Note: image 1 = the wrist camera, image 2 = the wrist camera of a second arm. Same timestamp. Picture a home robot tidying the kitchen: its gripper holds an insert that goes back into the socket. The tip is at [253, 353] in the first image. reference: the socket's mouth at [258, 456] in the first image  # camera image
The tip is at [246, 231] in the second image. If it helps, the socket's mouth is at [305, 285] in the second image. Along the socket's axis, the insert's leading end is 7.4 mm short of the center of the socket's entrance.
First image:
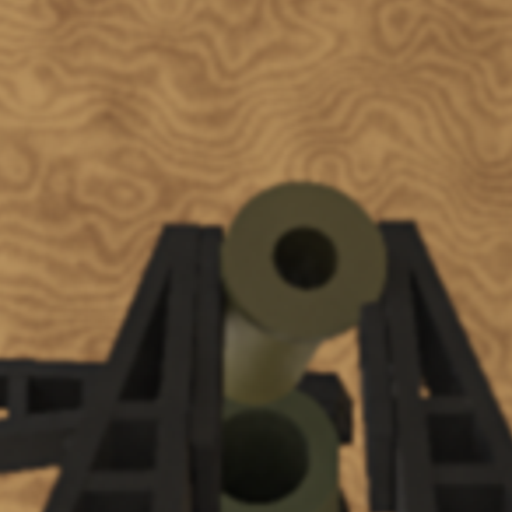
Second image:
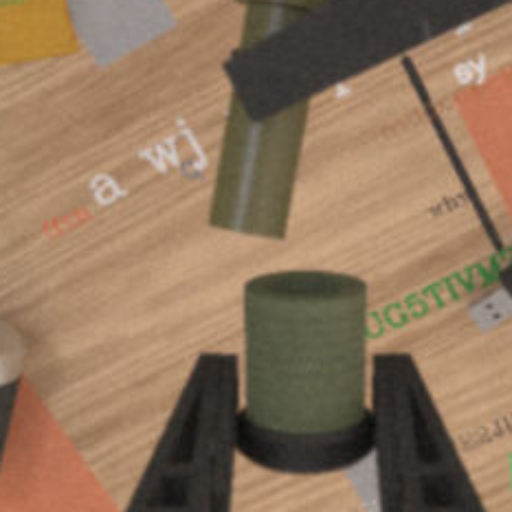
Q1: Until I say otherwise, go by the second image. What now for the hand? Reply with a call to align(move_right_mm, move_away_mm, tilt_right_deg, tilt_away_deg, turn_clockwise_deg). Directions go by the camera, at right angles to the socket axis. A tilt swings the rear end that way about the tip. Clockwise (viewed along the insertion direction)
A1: align(7.9, 0.1, -11, -9, 0)
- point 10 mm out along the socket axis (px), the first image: [256, 415]
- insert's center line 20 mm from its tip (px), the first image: [285, 295]
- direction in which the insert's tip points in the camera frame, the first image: [-0.18, 0.32, 0.93]
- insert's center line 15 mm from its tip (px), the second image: [266, 118]
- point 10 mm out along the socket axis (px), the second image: [305, 212]
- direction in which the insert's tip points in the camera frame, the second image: [-0.19, 0.97, 0.15]
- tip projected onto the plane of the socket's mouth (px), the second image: [247, 285]
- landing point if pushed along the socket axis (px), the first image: [255, 385]
